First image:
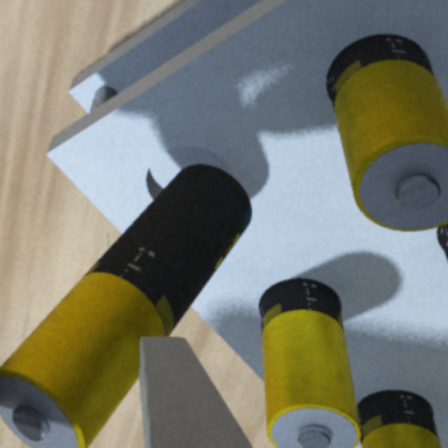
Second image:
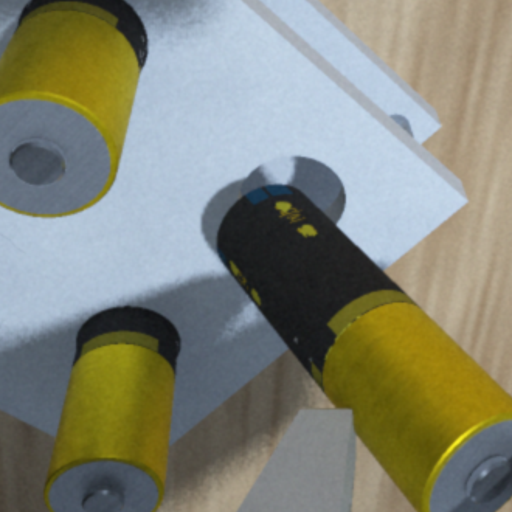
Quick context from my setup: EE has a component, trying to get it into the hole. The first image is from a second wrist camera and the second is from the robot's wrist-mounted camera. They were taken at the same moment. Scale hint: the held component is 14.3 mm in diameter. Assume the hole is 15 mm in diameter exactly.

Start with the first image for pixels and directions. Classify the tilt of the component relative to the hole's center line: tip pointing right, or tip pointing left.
Right
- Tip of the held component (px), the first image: [212, 200]
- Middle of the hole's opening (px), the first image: [189, 182]
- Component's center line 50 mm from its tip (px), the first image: [33, 419]
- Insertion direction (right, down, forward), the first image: [0.17, -0.54, 0.82]
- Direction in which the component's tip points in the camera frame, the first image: [0.56, -0.47, 0.68]
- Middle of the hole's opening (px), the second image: [292, 201]
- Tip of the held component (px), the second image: [265, 230]
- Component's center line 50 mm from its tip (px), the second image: [485, 475]
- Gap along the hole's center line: 5.2 mm
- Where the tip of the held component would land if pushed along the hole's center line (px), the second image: [265, 208]
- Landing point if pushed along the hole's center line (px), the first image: [212, 181]
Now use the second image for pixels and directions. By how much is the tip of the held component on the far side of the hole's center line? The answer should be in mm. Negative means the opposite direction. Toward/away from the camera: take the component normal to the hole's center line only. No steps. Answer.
+0.9
